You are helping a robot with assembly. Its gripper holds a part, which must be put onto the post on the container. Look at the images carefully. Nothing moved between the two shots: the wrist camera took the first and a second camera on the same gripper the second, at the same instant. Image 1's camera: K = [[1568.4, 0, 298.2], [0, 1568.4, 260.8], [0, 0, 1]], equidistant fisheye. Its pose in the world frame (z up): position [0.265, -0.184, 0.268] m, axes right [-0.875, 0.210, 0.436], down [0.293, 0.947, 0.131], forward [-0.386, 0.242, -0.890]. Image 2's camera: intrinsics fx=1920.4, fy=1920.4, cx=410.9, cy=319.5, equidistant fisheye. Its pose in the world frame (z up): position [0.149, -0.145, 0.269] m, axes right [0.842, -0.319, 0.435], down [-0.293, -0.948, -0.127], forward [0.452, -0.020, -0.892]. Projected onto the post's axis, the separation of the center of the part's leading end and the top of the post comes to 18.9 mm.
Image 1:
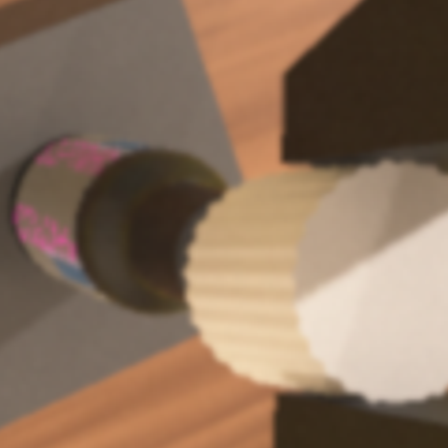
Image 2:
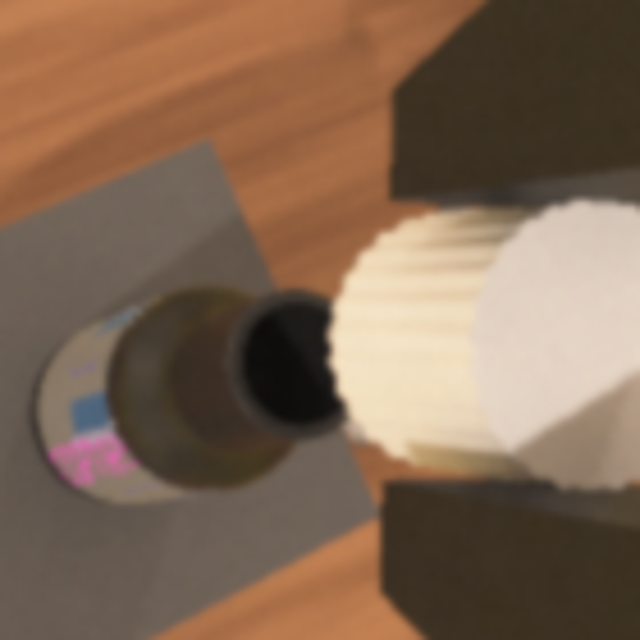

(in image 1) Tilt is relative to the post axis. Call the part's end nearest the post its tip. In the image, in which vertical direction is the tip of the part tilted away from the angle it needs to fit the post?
Down
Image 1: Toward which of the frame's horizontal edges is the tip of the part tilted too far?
Toward the bottom edge
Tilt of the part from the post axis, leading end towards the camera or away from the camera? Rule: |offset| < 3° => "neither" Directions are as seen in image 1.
neither
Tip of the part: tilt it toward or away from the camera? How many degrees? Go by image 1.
Toward, 2°
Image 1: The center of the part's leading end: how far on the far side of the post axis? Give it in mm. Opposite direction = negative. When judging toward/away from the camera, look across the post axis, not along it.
-4
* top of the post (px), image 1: (235, 256)
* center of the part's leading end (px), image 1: (283, 278)
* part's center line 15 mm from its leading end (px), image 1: (364, 281)
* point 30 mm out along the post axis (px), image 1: (381, 302)
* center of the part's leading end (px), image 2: (447, 341)
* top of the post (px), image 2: (300, 363)
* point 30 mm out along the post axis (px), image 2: (472, 315)
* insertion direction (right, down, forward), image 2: [-0.43, 0.13, 0.89]
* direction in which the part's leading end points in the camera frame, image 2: [-0.44, 0.00, 0.90]
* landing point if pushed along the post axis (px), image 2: (342, 368)
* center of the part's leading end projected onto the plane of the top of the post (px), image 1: (201, 251)
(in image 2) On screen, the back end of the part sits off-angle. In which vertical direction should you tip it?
Up
